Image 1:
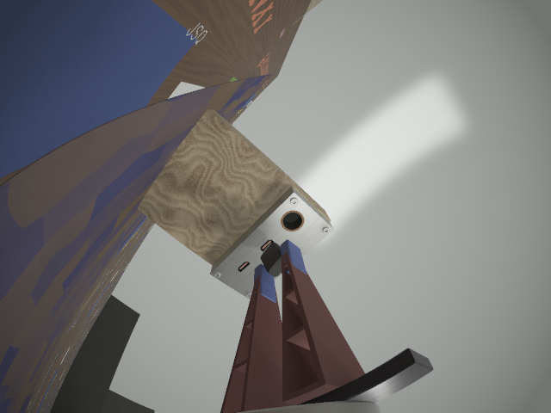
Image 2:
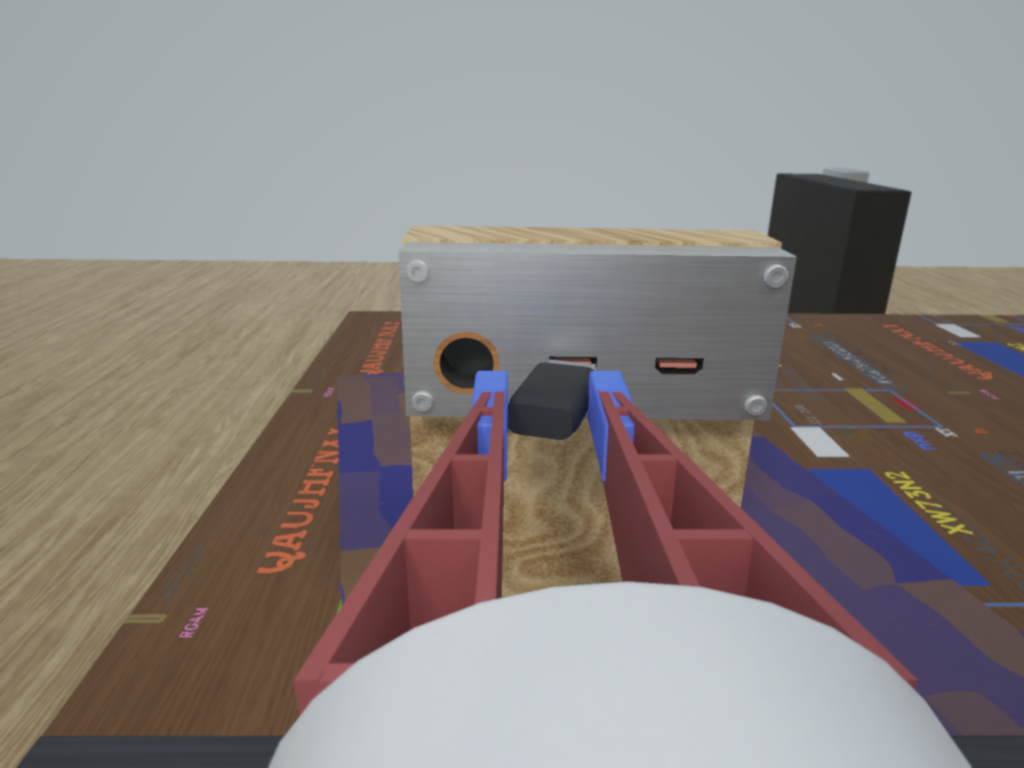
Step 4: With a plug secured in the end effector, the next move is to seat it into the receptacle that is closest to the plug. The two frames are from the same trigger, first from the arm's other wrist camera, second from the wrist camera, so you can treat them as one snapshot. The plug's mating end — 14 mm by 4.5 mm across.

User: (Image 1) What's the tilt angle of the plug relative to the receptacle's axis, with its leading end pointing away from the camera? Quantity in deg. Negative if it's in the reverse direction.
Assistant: 14

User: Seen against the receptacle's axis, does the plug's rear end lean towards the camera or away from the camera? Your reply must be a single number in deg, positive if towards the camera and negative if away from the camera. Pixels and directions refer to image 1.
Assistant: 14

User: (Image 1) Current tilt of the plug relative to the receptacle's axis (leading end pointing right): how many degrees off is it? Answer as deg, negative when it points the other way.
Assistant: -11

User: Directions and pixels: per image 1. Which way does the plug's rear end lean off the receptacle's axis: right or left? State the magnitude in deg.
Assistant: 11° right

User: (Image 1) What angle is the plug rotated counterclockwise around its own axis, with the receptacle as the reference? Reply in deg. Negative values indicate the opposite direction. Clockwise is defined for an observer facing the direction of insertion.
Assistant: 1

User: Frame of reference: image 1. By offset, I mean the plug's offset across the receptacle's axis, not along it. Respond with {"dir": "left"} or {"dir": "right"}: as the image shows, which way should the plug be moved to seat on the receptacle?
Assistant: {"dir": "left"}
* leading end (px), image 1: (267, 249)
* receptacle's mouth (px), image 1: (266, 245)
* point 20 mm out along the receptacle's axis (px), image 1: (267, 258)
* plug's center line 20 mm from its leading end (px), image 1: (273, 257)
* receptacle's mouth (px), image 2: (572, 364)
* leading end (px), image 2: (572, 368)
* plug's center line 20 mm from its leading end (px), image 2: (556, 393)
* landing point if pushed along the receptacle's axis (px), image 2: (571, 362)
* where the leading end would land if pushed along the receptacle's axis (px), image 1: (267, 245)

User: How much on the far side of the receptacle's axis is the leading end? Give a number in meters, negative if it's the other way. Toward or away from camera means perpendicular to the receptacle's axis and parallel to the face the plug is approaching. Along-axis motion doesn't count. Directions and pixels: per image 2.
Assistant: -0.0010

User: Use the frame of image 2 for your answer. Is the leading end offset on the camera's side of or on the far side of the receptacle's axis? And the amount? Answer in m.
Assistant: 0.0010 m to the camera's side
